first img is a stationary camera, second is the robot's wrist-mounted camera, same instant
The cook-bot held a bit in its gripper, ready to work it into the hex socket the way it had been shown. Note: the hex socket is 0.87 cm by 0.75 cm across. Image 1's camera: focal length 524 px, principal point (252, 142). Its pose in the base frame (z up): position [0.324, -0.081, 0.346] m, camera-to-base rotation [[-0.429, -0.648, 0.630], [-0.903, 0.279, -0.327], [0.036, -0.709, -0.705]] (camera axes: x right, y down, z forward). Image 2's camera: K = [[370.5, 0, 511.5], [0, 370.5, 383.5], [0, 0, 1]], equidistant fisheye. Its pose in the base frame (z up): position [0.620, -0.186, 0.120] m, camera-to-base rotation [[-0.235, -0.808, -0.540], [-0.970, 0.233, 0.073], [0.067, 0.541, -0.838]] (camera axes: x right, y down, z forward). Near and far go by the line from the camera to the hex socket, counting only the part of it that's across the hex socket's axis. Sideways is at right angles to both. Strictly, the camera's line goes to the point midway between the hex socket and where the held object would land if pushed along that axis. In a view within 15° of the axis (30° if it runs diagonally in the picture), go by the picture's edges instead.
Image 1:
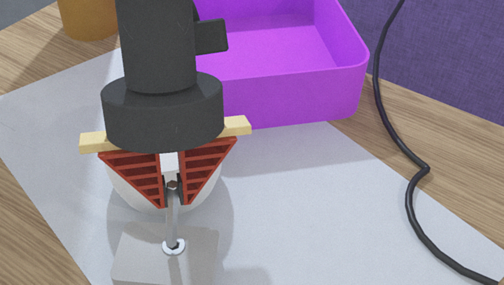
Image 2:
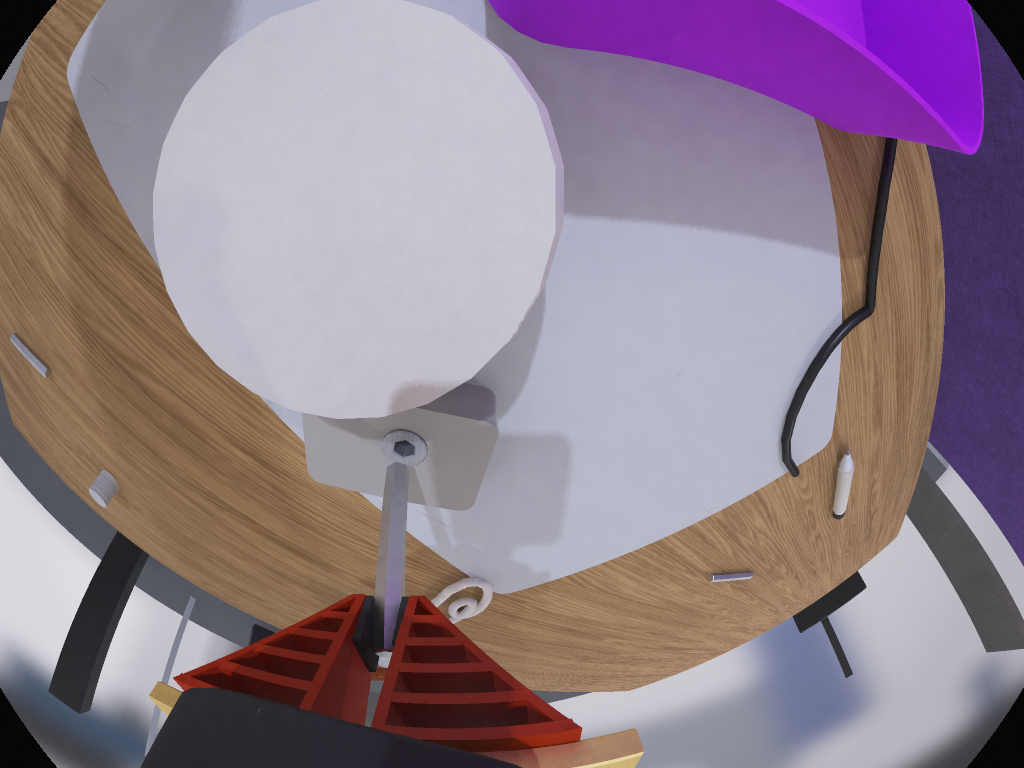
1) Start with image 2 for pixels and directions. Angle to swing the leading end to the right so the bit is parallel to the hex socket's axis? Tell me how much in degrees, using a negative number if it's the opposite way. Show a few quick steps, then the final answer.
Leading end at (398, 468)
50 mm back along its center line: (389, 600)
If it were straight, that would be at (373, 598)
The difference has a component of 16.3 px to the right
At about 3.72 px/mm, that's 16.3 / 3.72 = 4.4 mm
Its back end leans asin(4.4 / 50) = 5° that way, so its leading end points to the left
Final answer: 5
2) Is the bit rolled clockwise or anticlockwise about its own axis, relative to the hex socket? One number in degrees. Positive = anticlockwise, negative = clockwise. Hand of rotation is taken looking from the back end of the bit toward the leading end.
18
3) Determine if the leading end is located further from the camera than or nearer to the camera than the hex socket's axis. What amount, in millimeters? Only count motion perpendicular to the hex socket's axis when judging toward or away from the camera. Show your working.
Image 2: leading end at (398, 468), hex socket at (403, 449)
Image 1: leading end at (171, 243), hex socket at (173, 244)
Let g be the gap along the axis, d the offset away from image 2's camera, and s the offset to the right in image 2
s ≈ -0.5 mm
In image 2 it looks 7.1 mm out along the axis: 0.7 g + 0.71 d = 7.1
In image 1 it looks 1.2 mm out along the axis: 0.57 g - 0.77 d - 0.28 s = 1.2
Solving: g = 6.6 mm, d = 3.5 mm
Final answer: 3.5 mm further
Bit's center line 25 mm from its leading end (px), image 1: (171, 222)
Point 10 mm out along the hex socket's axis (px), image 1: (172, 236)
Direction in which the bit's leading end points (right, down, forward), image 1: [-0.12, 0.70, 0.70]
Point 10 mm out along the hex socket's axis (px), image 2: (399, 469)
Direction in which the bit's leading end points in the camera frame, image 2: [-0.15, -0.56, 0.82]
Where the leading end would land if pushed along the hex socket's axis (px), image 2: (401, 456)
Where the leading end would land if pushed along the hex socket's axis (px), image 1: (171, 248)
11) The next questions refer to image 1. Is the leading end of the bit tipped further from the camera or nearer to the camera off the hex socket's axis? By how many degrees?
1° further
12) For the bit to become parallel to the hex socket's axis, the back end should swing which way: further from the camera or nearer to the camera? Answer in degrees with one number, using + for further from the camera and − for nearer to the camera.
1
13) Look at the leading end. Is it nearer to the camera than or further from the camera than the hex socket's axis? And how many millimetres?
3.1 mm nearer
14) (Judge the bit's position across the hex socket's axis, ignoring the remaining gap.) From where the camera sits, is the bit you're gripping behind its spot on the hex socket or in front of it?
In front
